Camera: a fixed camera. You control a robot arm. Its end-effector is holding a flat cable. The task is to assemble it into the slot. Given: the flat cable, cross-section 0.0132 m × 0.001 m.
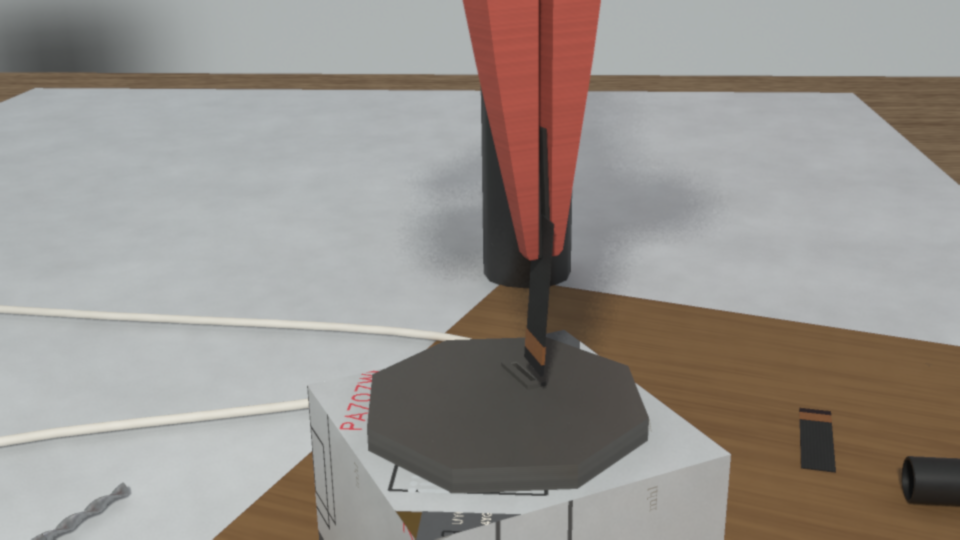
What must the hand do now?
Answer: Tilt the flat cable's top 3° to the left and 3° away from the viewer, pivoting on its bottom. Turn it 5° anticlockwise, as seen from its top. Move the flat cable 3.1 mm to the left and 13.3 mm away from the viewer. Then slide it straight in.
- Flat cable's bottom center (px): (533, 366)
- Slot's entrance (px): (523, 371)
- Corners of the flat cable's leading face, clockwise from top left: (524, 356), (526, 356), (543, 376), (540, 376)
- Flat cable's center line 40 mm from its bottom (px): (542, 246)
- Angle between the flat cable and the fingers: 7°
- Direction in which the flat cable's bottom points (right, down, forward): [-0.04, 0.92, 0.40]
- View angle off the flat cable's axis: 61°
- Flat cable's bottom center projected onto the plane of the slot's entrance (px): (533, 390)
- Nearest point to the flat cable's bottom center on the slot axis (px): (523, 347)
